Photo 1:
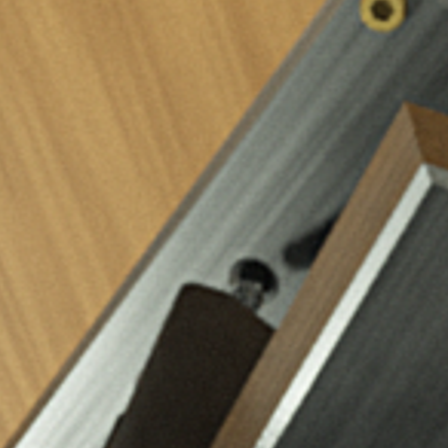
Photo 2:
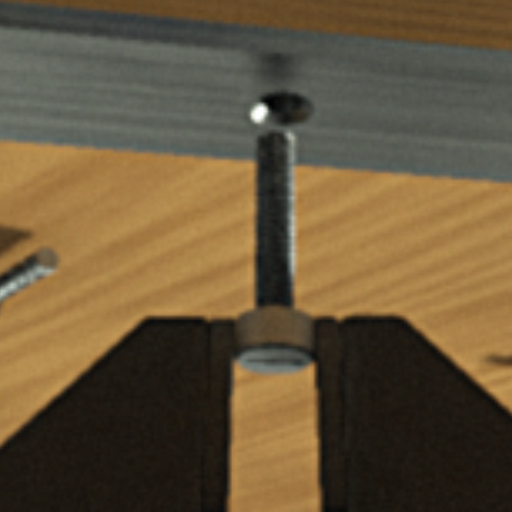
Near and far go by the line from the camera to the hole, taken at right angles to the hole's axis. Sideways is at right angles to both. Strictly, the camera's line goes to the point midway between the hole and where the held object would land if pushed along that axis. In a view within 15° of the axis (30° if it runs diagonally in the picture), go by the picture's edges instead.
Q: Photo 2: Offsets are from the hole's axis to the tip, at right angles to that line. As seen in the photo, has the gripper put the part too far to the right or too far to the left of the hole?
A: It has put it too far to the left.
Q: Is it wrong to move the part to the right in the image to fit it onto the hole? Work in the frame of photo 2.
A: No
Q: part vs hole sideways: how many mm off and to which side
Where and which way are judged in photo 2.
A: 1 mm, left
